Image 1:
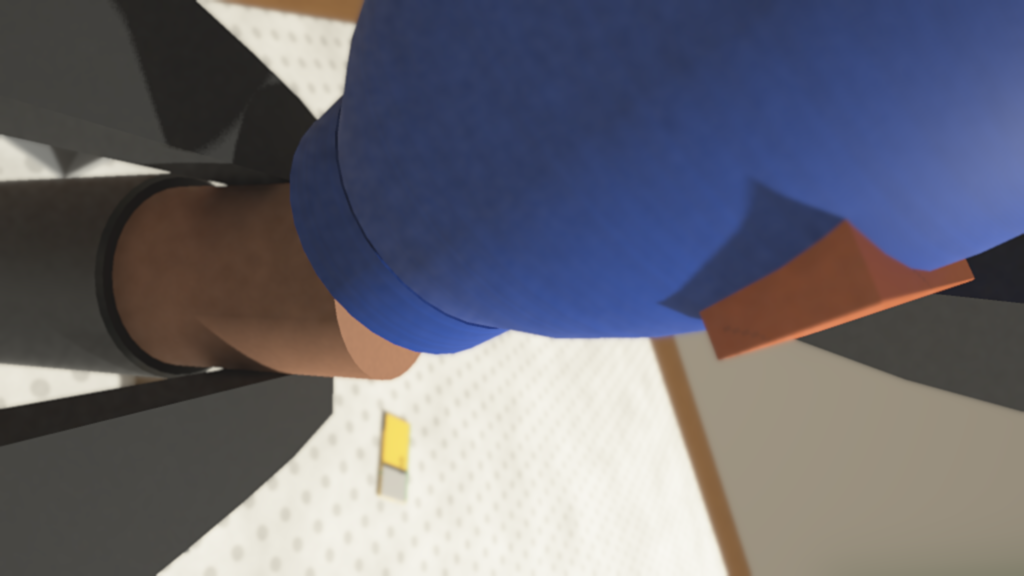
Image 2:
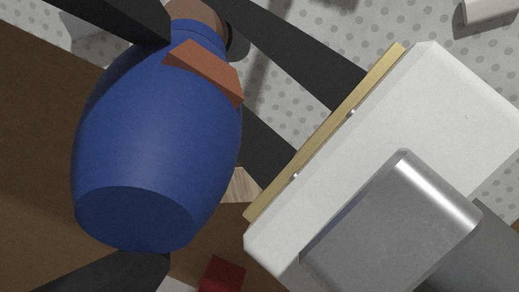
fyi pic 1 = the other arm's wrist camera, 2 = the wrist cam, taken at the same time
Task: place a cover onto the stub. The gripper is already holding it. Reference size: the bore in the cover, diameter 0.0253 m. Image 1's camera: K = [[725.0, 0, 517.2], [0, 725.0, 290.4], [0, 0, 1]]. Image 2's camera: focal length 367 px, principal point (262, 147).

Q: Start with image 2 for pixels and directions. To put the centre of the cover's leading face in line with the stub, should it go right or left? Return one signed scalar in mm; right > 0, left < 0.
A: -3
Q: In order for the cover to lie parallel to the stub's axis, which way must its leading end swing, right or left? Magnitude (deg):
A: right, 2°
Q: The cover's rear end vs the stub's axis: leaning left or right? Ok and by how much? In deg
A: right, 2°
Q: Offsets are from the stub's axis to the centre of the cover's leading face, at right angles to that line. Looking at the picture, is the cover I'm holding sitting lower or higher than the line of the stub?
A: lower
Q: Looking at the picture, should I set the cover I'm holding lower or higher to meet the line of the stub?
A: higher
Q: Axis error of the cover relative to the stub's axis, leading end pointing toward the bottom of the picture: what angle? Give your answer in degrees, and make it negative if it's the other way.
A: -31
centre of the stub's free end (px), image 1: (393, 280)
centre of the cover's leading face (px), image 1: (413, 226)
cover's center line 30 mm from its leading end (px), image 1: (630, 75)
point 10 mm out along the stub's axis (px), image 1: (466, 282)
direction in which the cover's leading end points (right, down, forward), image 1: [-0.68, 0.36, 0.64]
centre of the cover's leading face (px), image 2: (189, 53)
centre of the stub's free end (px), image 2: (186, 28)
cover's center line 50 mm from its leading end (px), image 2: (162, 142)
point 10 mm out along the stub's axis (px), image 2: (179, 26)
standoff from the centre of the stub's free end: 8 mm
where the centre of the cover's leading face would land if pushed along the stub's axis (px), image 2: (194, 54)
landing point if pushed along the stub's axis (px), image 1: (354, 226)
